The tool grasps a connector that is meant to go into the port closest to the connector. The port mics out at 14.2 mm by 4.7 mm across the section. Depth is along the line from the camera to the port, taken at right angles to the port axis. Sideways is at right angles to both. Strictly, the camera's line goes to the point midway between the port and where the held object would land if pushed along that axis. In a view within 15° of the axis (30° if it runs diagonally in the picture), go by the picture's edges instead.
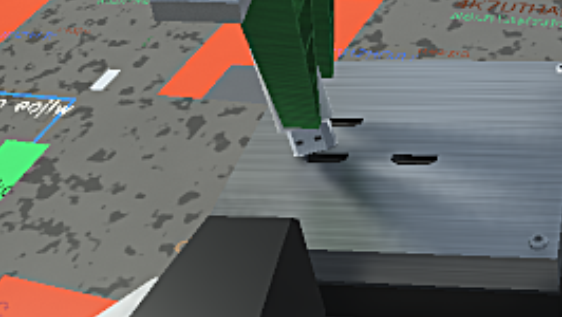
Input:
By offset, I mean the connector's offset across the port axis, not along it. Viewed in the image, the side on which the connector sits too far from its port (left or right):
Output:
Left
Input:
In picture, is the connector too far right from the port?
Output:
No
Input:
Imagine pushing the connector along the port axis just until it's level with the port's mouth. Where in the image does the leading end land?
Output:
(316, 156)
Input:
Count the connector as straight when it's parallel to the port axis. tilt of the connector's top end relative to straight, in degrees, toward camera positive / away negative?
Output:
-20.6°
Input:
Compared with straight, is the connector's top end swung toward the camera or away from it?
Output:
The top end is swung away from the camera.
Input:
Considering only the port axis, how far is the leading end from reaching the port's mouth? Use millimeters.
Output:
2 mm
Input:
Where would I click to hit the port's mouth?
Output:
(325, 158)
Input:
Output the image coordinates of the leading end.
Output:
(315, 150)
